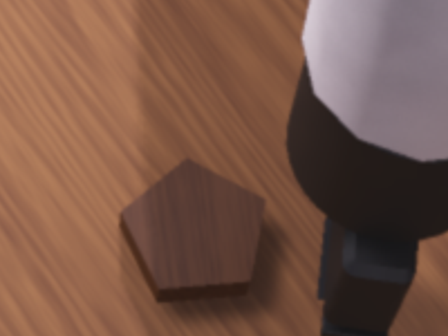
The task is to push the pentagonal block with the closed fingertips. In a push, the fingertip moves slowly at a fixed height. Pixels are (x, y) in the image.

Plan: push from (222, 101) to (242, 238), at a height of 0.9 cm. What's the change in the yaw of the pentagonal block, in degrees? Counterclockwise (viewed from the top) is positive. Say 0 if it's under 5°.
-40
